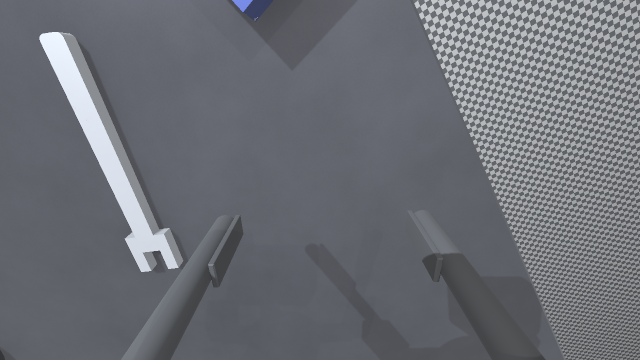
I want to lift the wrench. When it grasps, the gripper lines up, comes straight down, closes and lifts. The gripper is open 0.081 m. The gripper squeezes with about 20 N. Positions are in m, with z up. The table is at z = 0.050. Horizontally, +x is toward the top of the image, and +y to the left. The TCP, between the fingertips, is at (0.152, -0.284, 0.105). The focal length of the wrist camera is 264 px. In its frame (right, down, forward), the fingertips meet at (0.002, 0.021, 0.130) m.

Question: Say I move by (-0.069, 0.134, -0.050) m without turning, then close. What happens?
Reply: It's held firmly, and lifts cleanly.

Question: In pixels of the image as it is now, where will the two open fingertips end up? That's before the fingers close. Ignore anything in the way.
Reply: (96, 266) and (200, 263)

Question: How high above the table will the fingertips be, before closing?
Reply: 0.005 m

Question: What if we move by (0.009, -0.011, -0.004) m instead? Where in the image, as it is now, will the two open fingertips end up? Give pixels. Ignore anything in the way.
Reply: (263, 203) and (427, 199)

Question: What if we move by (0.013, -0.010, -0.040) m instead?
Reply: (272, 171) and (404, 167)
